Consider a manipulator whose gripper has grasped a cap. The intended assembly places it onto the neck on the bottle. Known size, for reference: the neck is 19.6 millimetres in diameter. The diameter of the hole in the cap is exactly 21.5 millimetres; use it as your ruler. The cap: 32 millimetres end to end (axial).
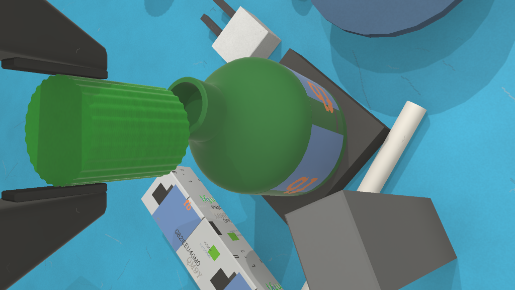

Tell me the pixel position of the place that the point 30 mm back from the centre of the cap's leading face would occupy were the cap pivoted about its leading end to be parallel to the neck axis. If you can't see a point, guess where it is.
(63, 113)

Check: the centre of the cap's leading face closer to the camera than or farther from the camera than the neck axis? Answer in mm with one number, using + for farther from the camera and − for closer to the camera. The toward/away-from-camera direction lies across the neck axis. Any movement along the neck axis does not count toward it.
-2

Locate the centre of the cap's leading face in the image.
(155, 131)

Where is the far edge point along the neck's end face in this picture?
(160, 102)

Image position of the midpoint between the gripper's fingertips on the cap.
(100, 131)

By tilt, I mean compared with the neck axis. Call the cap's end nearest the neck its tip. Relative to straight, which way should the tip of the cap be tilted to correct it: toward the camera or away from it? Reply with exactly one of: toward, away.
toward

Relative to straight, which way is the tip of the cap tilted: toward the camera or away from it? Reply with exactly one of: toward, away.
away

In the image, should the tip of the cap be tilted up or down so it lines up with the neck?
down

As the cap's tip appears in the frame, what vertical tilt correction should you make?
Tip tilted down

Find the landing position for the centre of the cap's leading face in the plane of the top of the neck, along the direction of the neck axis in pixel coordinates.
(180, 136)

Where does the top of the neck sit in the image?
(182, 107)

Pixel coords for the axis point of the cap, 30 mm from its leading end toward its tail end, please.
(62, 130)
